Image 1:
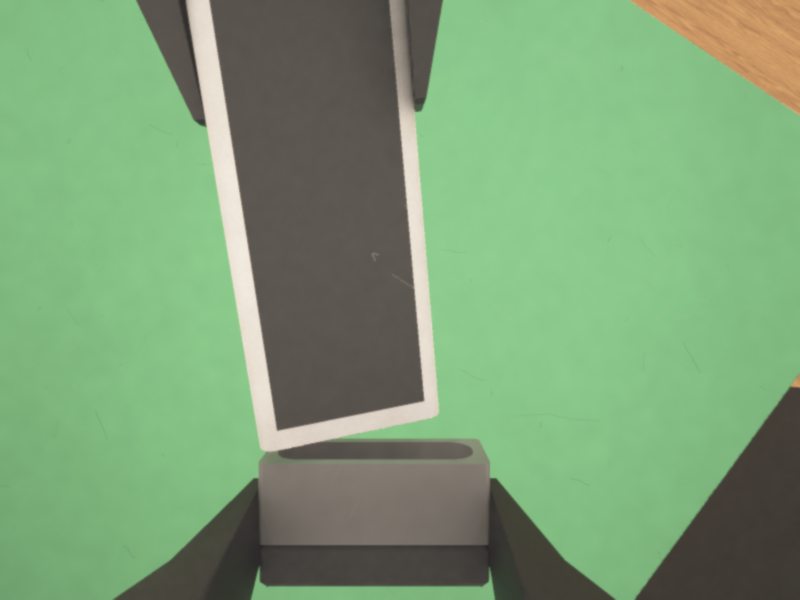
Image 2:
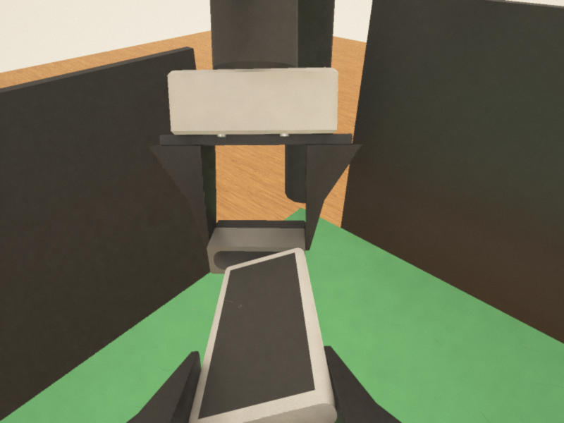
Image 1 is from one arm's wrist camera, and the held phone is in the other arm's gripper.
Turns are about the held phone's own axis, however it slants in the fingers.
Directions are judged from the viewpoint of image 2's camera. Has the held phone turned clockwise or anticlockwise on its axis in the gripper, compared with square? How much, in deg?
14.9° anticlockwise

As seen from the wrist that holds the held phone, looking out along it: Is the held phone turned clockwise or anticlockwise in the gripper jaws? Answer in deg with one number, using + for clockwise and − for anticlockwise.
-14.9
